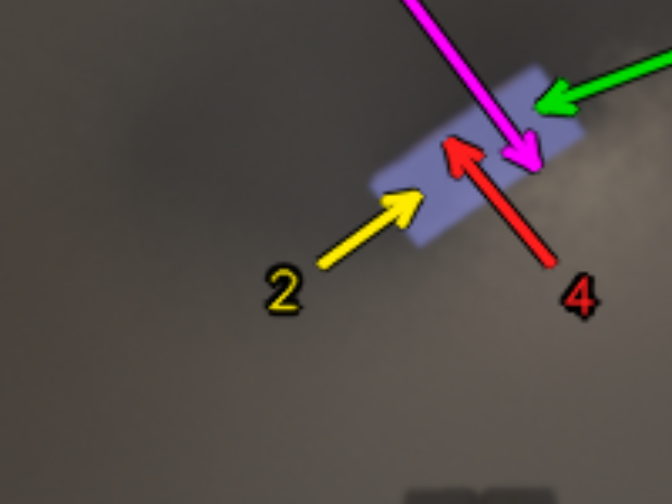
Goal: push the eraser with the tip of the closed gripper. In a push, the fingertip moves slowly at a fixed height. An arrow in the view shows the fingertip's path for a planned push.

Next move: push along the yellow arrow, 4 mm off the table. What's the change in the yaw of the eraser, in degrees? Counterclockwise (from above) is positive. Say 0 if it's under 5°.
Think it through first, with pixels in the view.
The push goes from (322, 264) to (415, 196).
In the view, it goes mostly right.
The center of mass is at (476, 154).
The push's line passes through the center of mass.
Pushing right, through the center of mass, slides it with almost no turn.
Answer: 0
